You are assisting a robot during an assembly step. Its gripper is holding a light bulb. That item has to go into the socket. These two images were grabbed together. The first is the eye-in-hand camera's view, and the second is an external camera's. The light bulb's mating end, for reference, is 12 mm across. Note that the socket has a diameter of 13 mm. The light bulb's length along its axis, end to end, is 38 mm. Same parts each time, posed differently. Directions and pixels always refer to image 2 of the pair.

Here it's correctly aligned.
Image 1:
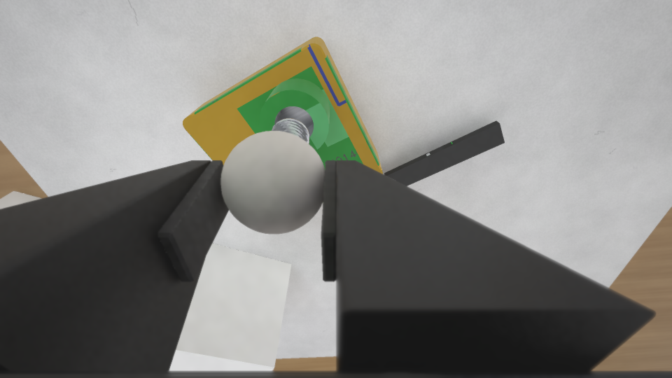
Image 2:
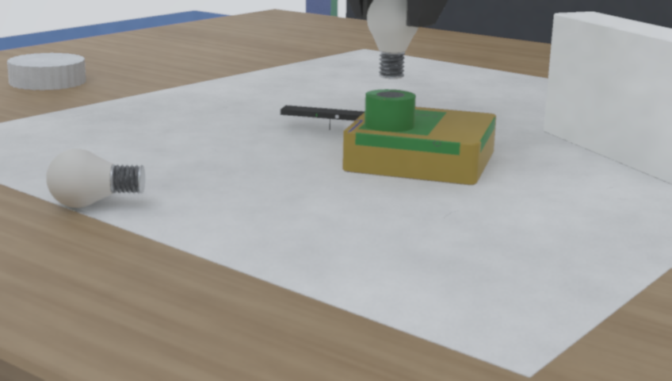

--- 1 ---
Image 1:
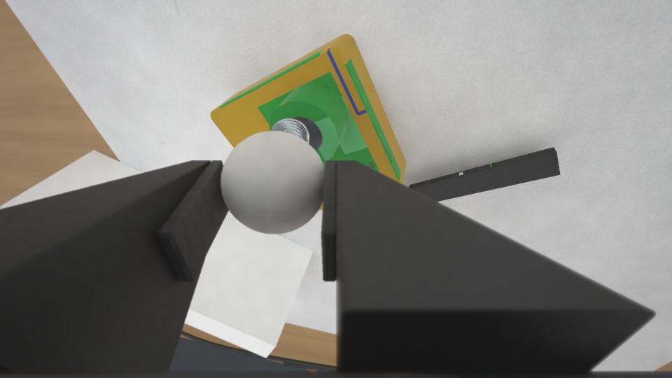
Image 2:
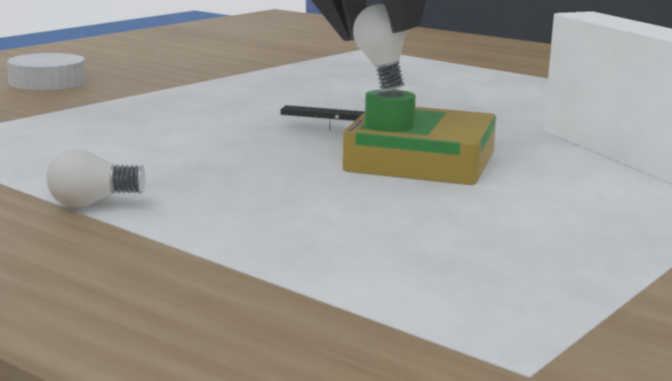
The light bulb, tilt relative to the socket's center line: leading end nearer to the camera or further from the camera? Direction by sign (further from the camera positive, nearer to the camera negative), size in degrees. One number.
-5
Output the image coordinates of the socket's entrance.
[390, 94]
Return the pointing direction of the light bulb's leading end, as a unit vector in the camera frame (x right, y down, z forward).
[0.23, 0.95, 0.21]

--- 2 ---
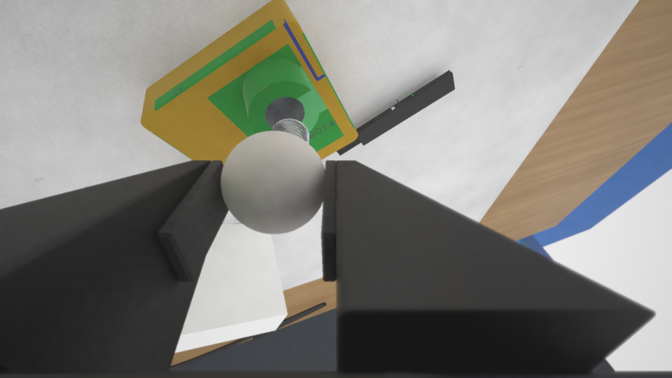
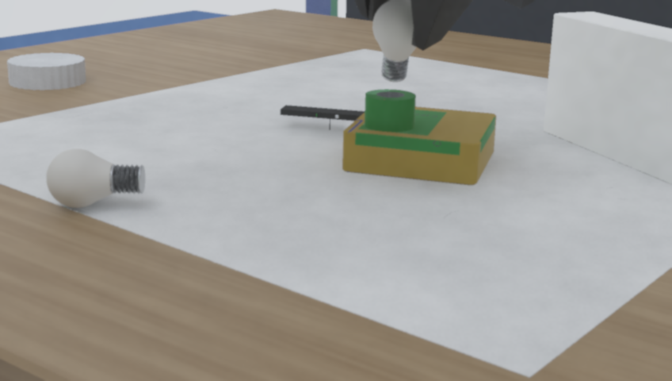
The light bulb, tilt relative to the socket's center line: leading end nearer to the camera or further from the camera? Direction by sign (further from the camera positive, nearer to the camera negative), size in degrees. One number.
+24
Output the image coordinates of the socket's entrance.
[390, 94]
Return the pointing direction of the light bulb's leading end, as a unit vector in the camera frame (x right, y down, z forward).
[-0.06, 0.73, 0.68]
